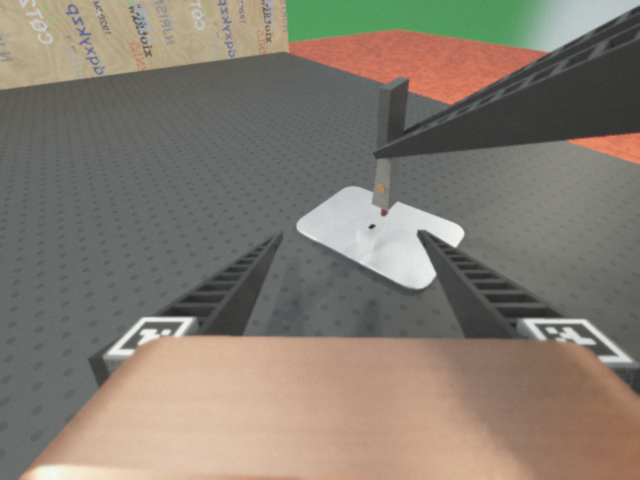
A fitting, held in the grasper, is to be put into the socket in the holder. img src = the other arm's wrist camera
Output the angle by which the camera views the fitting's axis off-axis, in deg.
50 degrees

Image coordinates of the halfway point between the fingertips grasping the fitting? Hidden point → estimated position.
(387, 145)

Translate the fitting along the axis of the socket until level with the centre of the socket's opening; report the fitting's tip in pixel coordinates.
(383, 222)

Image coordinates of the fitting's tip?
(384, 214)

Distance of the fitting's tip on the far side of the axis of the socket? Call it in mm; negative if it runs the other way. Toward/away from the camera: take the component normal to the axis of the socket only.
6.2

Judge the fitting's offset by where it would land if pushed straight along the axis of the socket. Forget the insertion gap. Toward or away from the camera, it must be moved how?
Toward the camera

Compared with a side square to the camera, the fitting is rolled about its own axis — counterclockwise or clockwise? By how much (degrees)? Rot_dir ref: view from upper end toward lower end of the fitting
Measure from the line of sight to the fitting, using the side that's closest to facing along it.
Can't tell exactly from this view: somewhere between 59 degrees clockwise and 17 degrees clockwise. I'd look again from closer, or from another side.

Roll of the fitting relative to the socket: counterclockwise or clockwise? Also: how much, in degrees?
Can't tell exactly from this view: probably between 36 degrees clockwise and 7 degrees counterclockwise. I'd look again from closer, or from another side.

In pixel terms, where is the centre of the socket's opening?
(371, 226)

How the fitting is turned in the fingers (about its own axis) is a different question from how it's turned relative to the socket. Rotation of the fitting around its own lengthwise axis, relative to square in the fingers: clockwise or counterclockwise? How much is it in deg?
Can't tell exactly from this view: somewhere between 30 degrees clockwise and 13 degrees counterclockwise. I'd look again from closer, or from another side.

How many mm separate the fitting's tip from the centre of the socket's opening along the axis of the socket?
6.4 mm

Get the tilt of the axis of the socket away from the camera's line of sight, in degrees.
53 degrees

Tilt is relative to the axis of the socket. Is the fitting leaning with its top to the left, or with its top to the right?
Top to the left

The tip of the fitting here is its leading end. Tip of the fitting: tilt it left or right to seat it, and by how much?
Left by 3°

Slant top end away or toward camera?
away

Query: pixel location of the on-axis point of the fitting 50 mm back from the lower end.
(390, 141)
